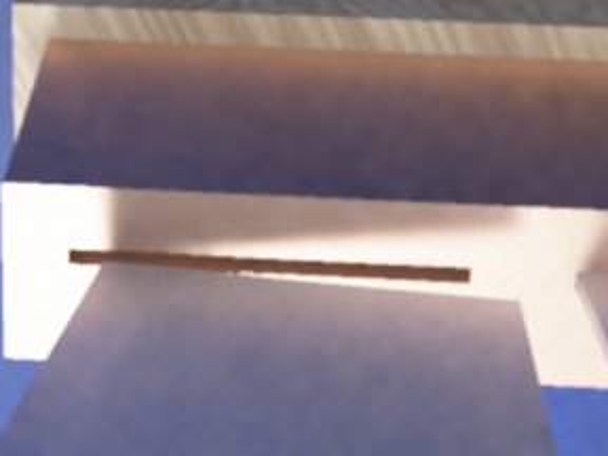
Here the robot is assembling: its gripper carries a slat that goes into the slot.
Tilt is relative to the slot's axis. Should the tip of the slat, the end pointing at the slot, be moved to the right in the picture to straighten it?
No
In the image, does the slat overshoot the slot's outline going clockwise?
No.
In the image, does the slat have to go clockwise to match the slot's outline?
Yes.
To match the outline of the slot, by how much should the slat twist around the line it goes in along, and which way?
Clockwise, 2°.
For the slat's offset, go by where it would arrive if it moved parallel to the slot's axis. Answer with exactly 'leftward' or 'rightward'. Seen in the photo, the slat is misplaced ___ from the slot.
rightward
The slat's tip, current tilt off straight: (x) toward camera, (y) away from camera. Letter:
y
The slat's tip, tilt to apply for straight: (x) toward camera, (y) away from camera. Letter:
x
